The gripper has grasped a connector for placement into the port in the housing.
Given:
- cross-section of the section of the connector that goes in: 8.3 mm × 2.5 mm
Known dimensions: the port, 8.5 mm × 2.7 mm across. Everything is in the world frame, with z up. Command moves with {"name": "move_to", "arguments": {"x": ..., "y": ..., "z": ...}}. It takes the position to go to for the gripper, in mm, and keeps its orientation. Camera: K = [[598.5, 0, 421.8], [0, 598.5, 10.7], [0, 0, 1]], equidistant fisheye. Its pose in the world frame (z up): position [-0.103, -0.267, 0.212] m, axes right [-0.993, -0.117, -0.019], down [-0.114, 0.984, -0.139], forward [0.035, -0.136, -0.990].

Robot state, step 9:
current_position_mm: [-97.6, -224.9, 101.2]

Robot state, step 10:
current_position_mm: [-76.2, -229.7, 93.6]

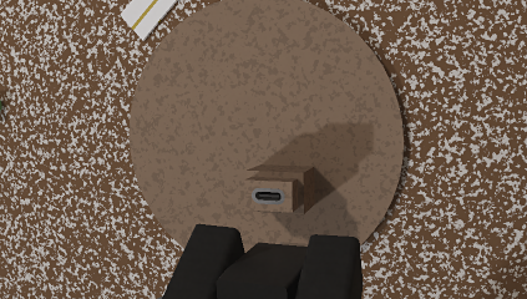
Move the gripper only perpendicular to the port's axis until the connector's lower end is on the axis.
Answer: {"name": "move_to", "arguments": {"x": -55.2, "y": -229.9, "z": 93.6}}
